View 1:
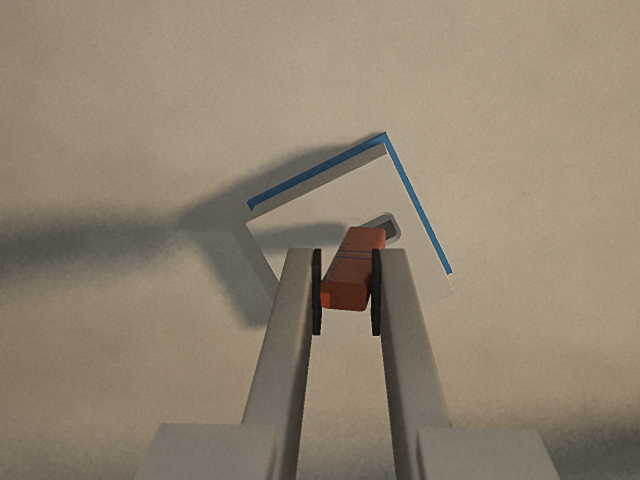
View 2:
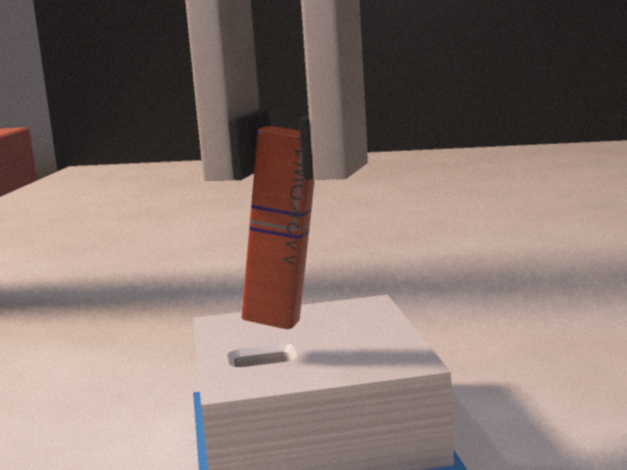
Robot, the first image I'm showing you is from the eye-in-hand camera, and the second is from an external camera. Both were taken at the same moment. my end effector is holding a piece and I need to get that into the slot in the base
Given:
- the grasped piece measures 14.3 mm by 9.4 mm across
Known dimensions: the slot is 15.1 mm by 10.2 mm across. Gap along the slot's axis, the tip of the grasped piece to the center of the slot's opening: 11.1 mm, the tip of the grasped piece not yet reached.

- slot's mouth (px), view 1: (375, 233)
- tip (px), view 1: (366, 238)
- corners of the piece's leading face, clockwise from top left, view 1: (348, 225), (385, 228), (385, 251), (348, 248)
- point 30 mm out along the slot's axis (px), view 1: (379, 260)
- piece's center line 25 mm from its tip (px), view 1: (356, 264)
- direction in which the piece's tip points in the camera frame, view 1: [0.21, -0.35, 0.91]
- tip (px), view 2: (270, 319)
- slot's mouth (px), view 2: (262, 355)
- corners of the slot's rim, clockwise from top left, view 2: (232, 351), (286, 345), (292, 358), (235, 365)
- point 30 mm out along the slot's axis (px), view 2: (252, 248)
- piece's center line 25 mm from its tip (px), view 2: (279, 228)
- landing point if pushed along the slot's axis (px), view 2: (273, 358)
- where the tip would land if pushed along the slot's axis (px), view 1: (365, 229)
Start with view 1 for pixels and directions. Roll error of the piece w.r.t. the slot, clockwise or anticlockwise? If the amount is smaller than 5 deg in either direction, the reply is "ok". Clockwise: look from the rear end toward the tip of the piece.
clockwise
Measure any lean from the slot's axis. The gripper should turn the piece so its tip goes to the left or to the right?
So the tip goes to the left.
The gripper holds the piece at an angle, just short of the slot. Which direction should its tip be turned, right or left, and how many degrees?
Left, 10 degrees
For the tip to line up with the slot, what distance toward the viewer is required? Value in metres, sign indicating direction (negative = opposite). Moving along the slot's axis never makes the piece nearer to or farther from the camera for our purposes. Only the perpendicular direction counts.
-0.002
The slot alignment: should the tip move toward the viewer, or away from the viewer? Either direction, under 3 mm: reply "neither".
neither
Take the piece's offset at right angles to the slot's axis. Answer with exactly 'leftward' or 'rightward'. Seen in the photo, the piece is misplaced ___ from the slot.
leftward
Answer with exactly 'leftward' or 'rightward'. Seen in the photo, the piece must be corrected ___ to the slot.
rightward
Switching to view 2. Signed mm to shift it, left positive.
3 mm
